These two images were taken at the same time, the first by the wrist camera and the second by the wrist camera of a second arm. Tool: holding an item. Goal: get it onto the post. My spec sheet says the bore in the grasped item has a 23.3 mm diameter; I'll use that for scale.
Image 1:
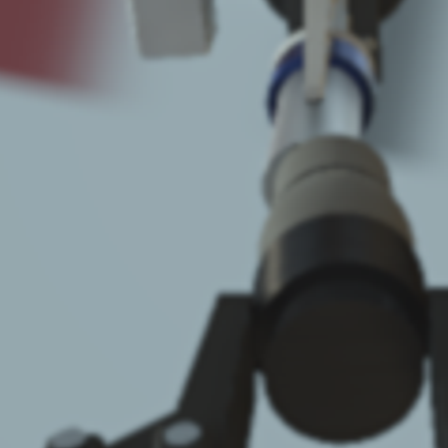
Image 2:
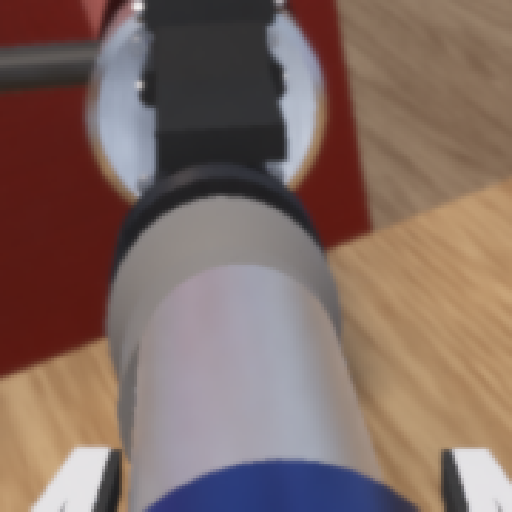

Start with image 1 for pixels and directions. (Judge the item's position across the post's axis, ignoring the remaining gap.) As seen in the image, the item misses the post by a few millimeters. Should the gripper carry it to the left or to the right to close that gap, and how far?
To the left, 5.2 mm
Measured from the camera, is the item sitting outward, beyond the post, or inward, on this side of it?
Inward
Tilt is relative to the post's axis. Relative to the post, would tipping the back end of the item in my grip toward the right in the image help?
No
